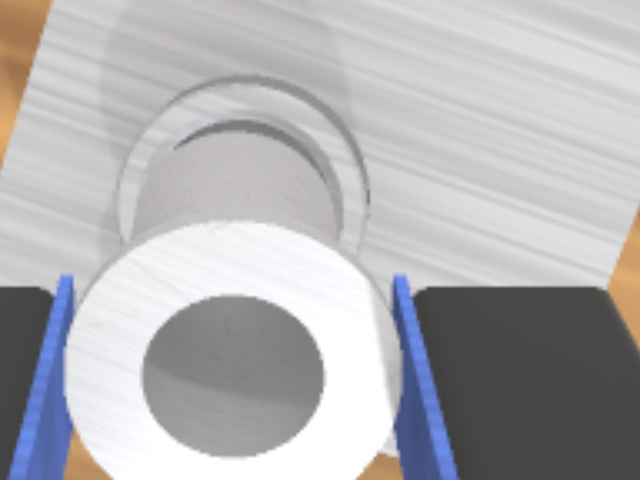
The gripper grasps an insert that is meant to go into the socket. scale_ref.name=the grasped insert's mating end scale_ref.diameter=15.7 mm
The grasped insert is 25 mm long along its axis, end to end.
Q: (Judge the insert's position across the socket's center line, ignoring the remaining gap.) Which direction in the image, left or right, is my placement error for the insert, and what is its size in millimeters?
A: Right, 1.5 mm
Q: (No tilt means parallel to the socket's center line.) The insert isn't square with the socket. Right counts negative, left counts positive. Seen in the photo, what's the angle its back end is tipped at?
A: -6°
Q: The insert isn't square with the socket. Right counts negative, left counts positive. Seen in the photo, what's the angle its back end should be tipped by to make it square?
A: 6°
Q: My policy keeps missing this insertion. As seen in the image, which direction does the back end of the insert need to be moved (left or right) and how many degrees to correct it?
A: Left, 6 degrees
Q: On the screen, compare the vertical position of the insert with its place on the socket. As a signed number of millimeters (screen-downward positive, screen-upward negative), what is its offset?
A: -2.6 mm
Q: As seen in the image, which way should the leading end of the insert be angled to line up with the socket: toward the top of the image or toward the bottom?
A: bottom
